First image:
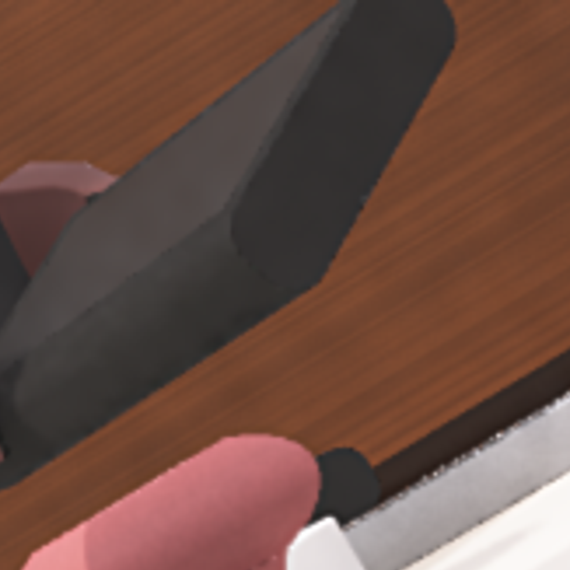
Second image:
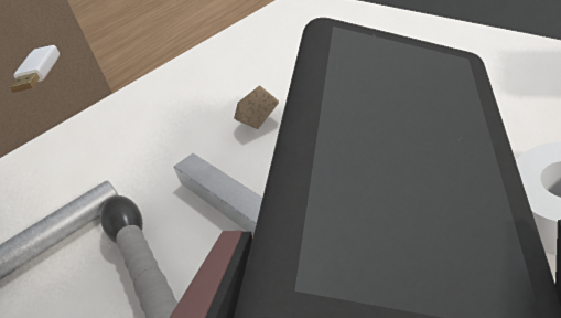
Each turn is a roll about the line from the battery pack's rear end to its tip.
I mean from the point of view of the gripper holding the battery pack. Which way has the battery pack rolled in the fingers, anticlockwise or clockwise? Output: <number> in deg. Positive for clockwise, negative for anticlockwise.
+19
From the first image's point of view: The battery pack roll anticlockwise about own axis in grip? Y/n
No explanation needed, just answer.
Yes
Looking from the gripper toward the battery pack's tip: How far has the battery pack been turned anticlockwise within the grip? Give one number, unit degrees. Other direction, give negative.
-19
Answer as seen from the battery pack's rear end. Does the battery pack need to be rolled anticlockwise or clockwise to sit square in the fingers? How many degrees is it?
19° anticlockwise
